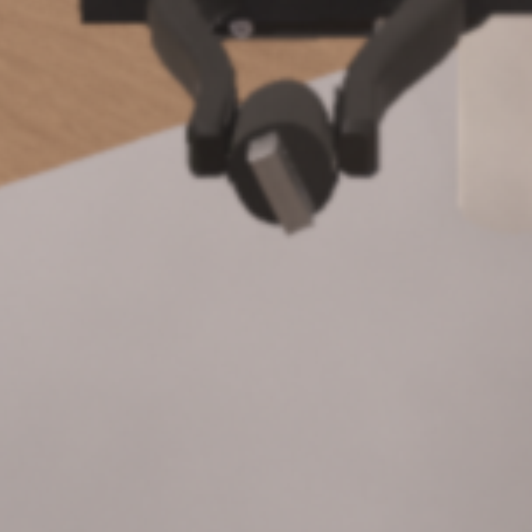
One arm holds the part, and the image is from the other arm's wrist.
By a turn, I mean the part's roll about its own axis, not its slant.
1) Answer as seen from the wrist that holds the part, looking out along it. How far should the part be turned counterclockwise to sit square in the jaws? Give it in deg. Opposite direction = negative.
+23
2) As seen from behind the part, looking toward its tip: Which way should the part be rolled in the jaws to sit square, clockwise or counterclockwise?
Counterclockwise
